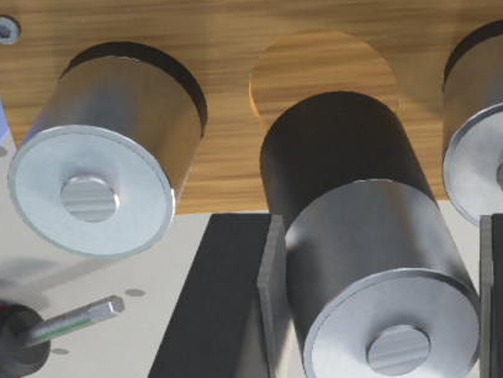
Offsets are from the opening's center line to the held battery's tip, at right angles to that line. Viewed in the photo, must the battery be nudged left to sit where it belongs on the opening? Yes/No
Yes
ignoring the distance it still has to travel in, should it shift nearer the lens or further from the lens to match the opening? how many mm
nearer the lens, 6.2 mm
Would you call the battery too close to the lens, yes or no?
No
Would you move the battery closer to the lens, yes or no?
Yes
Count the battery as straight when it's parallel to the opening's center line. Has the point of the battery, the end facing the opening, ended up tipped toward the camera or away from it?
Away from it
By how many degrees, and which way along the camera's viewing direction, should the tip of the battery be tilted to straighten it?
4° toward the camera
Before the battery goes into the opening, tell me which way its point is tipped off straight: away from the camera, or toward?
Away
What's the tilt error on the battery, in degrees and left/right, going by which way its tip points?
15° left
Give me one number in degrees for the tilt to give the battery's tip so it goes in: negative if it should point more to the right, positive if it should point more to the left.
-15°
